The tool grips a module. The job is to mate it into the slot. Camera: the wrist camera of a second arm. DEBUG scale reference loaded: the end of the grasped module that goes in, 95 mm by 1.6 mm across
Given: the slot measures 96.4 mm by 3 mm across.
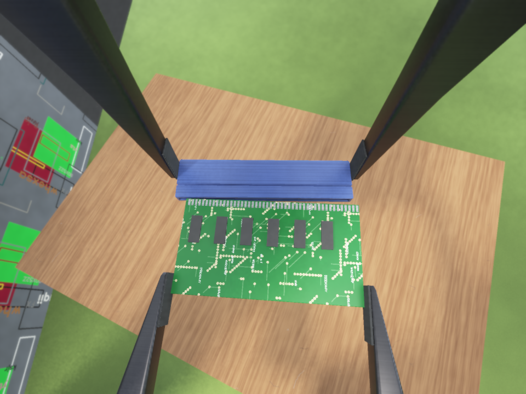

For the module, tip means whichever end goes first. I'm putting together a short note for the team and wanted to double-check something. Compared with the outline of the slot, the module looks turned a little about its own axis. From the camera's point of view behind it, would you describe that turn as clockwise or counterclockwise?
Counterclockwise
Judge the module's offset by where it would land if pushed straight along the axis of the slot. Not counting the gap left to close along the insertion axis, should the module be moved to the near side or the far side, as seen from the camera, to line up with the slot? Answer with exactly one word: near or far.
far
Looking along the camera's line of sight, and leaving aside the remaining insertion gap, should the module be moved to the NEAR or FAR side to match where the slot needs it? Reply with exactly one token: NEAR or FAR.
FAR
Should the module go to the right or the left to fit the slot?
It should go to the left.
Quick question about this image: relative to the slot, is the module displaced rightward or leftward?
It's displaced rightward.
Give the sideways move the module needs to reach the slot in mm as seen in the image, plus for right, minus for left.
-3.5 mm
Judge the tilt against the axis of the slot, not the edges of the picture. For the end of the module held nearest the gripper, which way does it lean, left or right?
left
